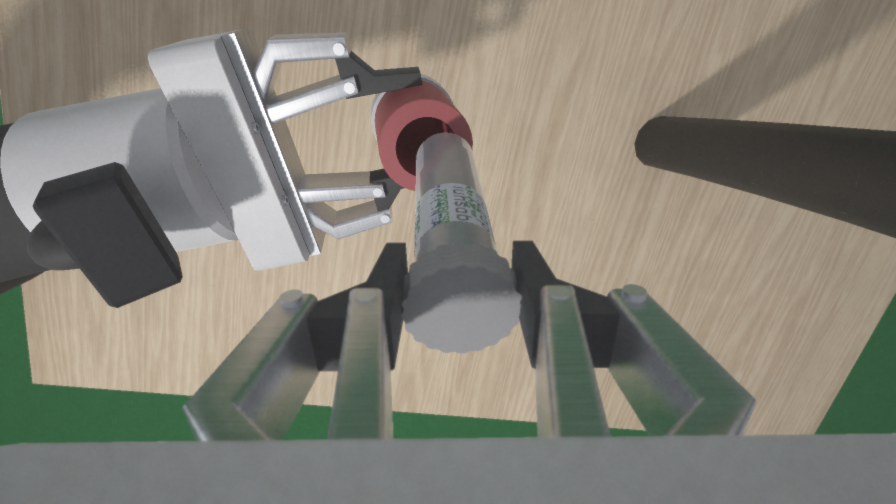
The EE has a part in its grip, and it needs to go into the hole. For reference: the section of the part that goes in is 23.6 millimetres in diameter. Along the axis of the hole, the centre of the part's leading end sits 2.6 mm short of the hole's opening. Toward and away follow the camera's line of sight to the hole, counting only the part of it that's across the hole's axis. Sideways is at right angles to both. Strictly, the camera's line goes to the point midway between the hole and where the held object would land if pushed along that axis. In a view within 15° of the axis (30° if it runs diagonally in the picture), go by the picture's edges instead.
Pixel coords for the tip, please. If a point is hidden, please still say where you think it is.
x=444, y=159

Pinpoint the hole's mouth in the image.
x=426, y=148

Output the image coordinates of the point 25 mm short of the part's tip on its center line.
x=448, y=187

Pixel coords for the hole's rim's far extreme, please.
x=439, y=174

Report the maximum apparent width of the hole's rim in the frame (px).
62

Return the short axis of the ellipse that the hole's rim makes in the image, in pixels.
60

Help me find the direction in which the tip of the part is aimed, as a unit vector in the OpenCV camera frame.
[-0.05, -0.59, 0.80]

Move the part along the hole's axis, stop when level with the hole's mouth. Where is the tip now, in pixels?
x=443, y=157

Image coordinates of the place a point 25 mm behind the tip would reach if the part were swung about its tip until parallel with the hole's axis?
x=457, y=182

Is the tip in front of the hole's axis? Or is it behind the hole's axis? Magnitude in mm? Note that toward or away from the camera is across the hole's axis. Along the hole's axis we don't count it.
6.8 mm behind

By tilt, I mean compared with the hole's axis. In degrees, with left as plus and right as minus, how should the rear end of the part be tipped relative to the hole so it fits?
-9°

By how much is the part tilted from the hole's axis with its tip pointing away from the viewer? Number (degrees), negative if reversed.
-1

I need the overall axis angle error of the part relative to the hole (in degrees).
9
